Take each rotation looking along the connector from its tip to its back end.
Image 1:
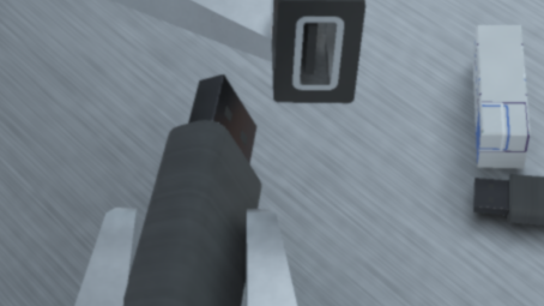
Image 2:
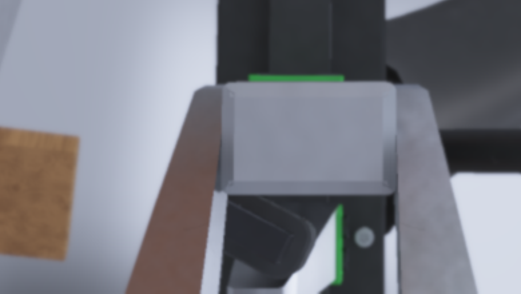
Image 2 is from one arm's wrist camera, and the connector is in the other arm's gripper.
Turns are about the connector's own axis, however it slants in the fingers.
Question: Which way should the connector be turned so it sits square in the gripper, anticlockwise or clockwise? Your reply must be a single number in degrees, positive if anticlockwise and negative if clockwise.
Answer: 26.7
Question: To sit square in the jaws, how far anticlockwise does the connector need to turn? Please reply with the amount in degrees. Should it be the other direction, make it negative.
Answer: 26.7
